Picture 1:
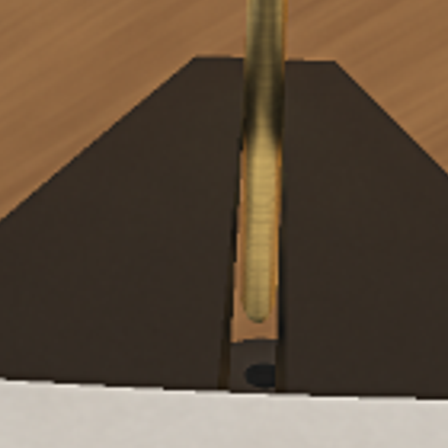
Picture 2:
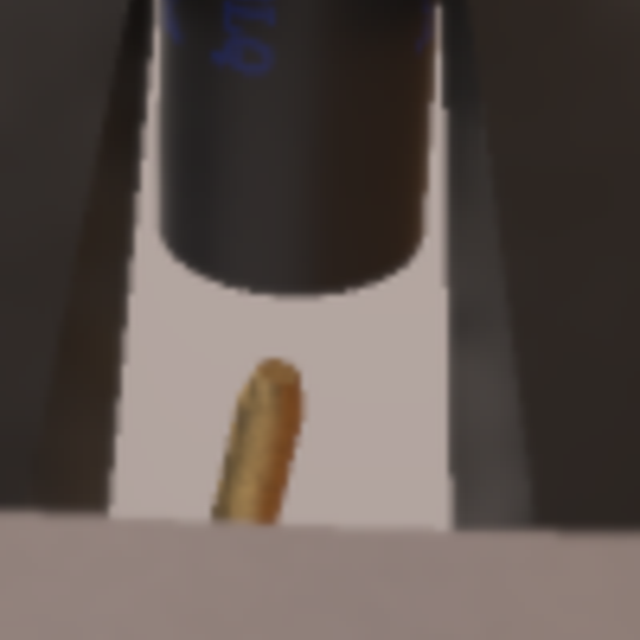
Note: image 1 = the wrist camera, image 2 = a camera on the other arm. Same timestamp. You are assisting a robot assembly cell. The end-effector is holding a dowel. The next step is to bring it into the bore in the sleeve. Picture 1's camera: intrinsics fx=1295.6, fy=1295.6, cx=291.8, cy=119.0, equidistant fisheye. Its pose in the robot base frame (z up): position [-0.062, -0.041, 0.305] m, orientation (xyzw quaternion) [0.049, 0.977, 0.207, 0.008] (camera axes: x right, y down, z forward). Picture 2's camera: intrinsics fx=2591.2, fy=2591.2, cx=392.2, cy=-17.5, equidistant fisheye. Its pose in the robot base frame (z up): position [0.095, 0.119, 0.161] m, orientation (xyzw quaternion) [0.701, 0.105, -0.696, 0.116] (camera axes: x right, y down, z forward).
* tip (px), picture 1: (257, 315)
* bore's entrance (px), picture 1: (264, 375)
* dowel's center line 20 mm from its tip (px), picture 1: (261, 194)
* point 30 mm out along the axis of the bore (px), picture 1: (271, 178)
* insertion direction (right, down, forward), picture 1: [-0.04, 0.89, 0.46]
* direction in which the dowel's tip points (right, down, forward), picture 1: [-0.04, 0.80, 0.60]
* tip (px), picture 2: (278, 371)
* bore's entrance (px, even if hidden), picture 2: (291, 224)
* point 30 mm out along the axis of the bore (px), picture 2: (277, 605)
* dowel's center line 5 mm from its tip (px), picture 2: (263, 435)
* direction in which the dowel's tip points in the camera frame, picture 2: [0.21, -0.88, -0.42]
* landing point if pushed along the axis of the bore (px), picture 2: (283, 233)
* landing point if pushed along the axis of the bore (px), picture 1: (255, 377)
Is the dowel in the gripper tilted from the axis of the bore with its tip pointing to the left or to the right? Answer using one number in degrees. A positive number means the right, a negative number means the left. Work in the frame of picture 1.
0
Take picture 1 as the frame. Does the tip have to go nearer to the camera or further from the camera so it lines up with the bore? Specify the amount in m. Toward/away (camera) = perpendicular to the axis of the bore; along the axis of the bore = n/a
0.000 m
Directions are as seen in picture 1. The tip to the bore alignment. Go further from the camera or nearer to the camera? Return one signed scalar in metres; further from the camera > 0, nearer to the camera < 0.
0.000
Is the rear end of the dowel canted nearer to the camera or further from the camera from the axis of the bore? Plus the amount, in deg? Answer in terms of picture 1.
9° nearer
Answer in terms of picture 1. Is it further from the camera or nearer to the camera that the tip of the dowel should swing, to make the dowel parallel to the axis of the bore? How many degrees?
9° nearer
